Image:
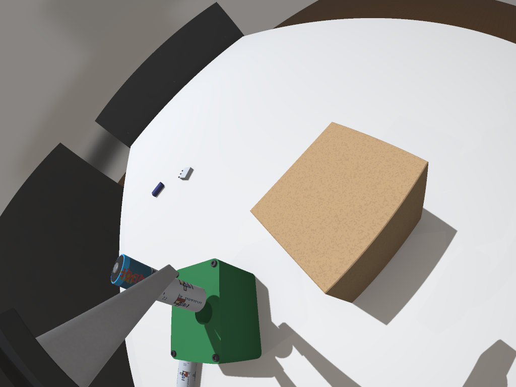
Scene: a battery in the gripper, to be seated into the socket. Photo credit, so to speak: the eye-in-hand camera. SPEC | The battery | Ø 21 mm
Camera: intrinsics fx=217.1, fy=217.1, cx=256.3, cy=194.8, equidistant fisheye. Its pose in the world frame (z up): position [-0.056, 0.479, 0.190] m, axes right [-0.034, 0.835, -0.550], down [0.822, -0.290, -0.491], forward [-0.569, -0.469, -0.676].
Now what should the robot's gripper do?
Tilt the battery's back end 3.5 degrees toward the bottom of the picture and 3.5 degrees toward the viewer, pivoting on its leading end. Shift the battery 0.99 cm toward the bottom of the picture and 0.60 cm away from the viewer. Then slide it straight in.

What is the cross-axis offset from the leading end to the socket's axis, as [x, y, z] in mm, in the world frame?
[9.3, -6.9, 0.0]

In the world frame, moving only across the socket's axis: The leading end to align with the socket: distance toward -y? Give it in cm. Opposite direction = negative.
0.69

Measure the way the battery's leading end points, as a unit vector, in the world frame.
[0.07, 0.05, -1.00]

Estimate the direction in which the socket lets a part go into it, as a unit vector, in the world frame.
[0.00, 0.00, -1.00]

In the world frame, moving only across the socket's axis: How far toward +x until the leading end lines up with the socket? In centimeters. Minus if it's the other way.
0.93
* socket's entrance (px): x=203, y=312
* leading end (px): x=198, y=299
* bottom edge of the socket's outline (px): x=201, y=324
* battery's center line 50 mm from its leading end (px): x=142, y=279
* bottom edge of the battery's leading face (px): x=195, y=312
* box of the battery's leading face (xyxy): [190, 287, 206, 312]
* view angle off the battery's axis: 52.5 degrees
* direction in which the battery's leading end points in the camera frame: [0.59, 0.53, 0.61]
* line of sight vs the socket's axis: 47.0 degrees
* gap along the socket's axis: 1.36 cm
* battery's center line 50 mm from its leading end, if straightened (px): x=143, y=284
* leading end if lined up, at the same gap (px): x=191, y=310
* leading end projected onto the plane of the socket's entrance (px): x=209, y=302
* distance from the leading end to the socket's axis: 1.16 cm
